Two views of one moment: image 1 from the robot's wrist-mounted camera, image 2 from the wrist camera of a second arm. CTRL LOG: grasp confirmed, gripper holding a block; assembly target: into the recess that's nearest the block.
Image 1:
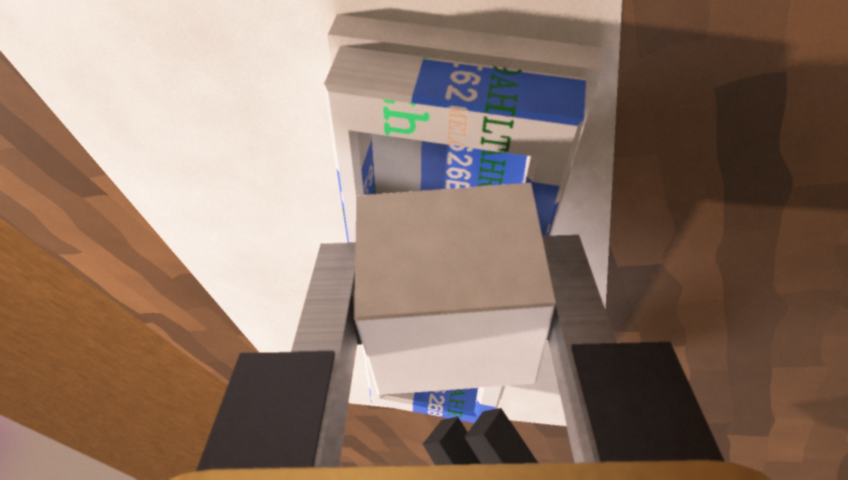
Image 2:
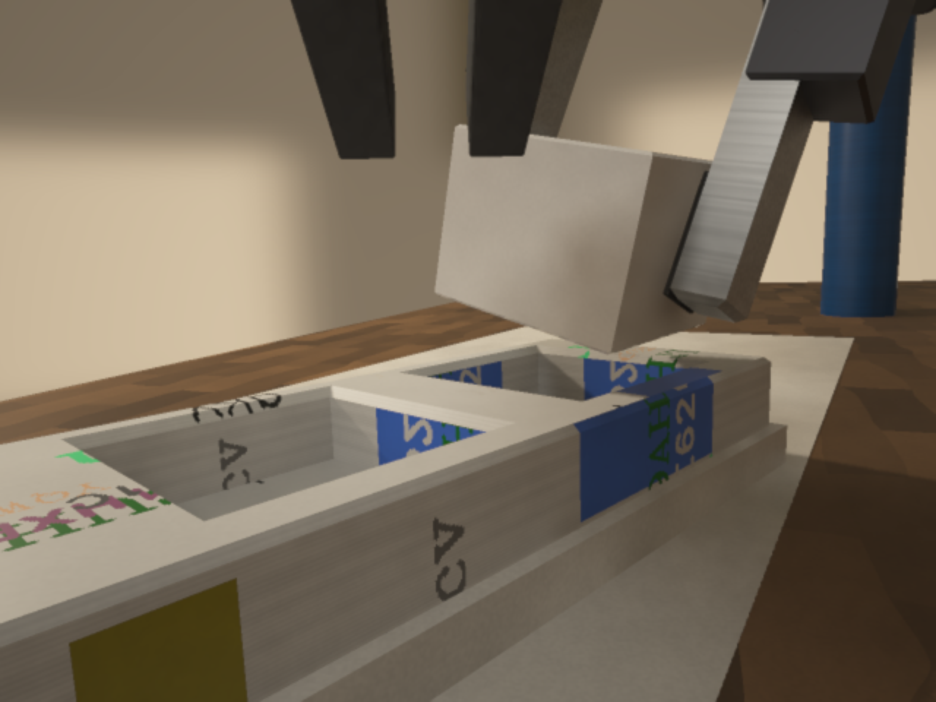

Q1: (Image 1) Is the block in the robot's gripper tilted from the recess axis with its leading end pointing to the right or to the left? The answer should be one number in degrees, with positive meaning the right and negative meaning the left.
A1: -14

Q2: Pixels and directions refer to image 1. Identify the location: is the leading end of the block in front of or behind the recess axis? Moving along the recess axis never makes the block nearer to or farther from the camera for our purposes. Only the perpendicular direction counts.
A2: In front

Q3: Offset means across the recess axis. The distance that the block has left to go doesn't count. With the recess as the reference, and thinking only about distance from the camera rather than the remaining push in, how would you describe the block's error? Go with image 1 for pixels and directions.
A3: Closer to the camera than the target

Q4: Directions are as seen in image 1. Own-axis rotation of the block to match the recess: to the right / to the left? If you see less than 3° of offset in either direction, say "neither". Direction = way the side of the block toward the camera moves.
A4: Right
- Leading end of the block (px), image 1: (445, 238)
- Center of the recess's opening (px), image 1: (438, 204)
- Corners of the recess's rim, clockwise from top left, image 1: (355, 136), (530, 161), (507, 262), (366, 239)
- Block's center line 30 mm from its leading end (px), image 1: (453, 328)
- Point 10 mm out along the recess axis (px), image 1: (433, 229)
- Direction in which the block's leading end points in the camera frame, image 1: [-0.05, -0.81, 0.58]
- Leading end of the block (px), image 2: (572, 310)
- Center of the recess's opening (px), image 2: (554, 366)
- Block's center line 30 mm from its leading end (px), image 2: (597, 182)
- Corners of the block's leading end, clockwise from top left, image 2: (438, 295), (547, 280), (700, 325), (608, 355)
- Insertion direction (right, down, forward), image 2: [0.03, 0.99, 0.15]
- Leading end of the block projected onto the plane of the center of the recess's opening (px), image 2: (573, 367)
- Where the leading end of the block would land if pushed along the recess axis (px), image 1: (452, 203)

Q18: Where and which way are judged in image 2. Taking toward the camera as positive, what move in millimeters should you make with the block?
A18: -1.2 mm
